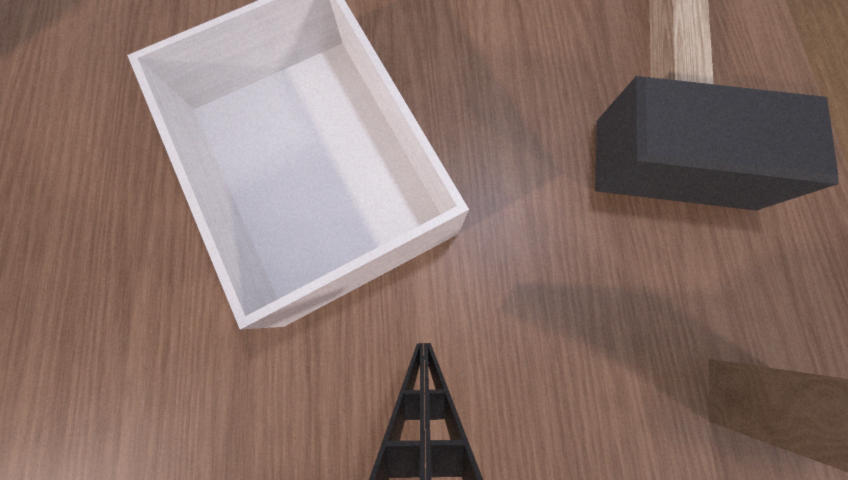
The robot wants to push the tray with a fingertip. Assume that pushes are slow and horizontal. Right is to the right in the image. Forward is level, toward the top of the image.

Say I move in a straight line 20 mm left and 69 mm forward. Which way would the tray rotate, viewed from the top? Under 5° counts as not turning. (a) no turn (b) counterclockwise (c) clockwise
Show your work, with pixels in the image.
The push goes from (423, 352) to (382, 204).
In the image, it goes mostly up.
The center of mass is at (309, 157). Projected to the push's height, it's at (295, 137).
The push's line passes right of the center of mass.
Pushing up, right of the center of mass, turns it counterclockwise.
Answer: b

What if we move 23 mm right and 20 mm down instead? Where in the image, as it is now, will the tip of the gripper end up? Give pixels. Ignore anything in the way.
(470, 348)

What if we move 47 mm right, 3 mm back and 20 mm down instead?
(518, 354)

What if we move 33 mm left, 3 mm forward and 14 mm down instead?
(356, 343)

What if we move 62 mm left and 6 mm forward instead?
(285, 339)

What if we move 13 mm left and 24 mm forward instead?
(396, 297)

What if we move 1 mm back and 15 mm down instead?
(424, 352)

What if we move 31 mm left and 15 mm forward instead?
(355, 317)
